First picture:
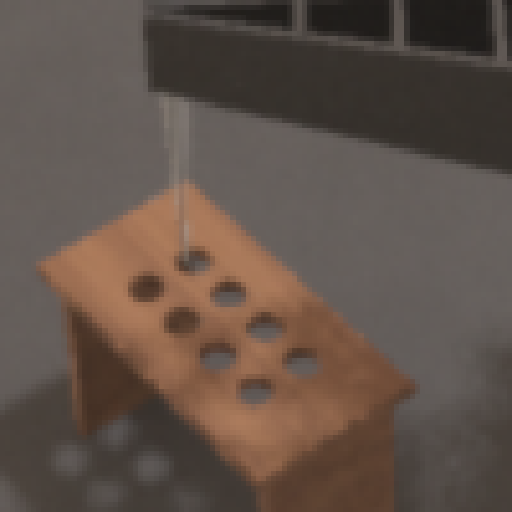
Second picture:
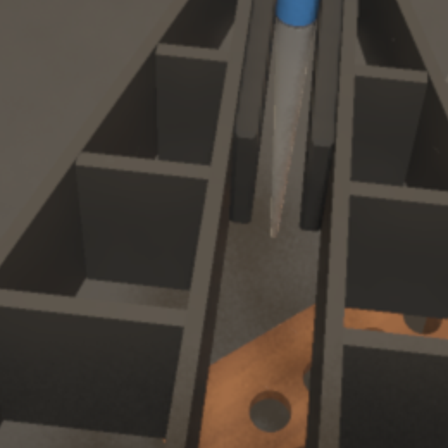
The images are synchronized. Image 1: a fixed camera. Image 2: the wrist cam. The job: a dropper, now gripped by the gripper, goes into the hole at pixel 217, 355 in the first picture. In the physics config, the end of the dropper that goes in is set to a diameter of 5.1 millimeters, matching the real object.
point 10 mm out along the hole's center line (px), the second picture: [328, 350]
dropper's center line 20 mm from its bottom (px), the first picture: [179, 180]
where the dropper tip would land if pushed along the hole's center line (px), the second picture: [262, 350]

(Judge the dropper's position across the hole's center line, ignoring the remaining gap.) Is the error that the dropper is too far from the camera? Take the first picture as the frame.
No

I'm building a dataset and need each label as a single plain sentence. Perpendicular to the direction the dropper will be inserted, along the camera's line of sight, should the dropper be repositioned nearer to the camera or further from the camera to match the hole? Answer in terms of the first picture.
It should be repositioned further from the camera.
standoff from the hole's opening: 0.0374 m

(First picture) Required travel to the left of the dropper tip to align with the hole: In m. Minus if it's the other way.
-0.0047
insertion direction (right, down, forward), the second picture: [-0.06, 0.73, 0.68]
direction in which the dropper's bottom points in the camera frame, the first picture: [0.07, 0.73, 0.68]
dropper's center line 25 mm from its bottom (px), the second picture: [283, 138]
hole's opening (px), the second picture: [323, 377]
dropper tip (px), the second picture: [273, 235]
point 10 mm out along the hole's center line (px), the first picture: [215, 319]
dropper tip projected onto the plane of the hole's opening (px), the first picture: [195, 401]
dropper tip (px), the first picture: [185, 261]
